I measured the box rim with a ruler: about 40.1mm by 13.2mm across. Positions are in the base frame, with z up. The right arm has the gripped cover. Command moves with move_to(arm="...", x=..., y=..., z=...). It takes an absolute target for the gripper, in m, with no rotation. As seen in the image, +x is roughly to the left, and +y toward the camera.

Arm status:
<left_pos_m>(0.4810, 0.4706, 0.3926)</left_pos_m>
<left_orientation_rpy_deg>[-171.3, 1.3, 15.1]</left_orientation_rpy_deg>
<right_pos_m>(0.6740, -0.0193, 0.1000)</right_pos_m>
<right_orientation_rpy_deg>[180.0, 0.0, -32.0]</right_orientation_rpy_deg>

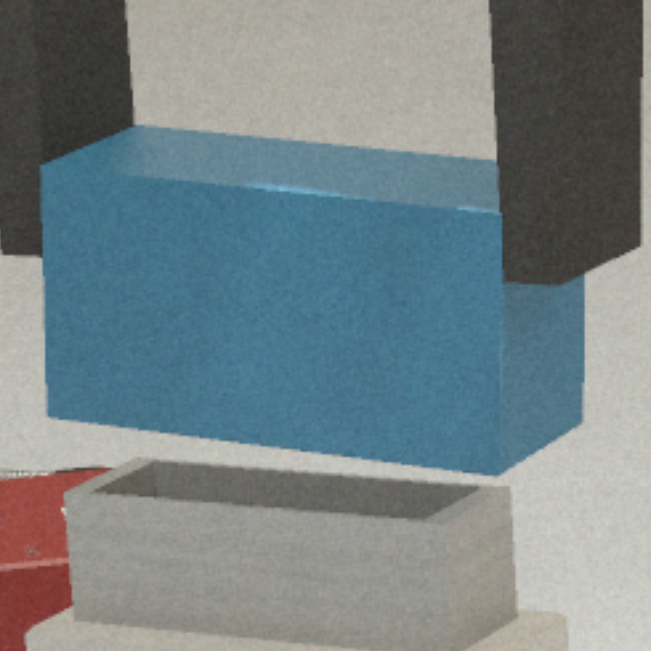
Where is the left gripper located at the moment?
(0.4810, 0.4706, 0.3926)
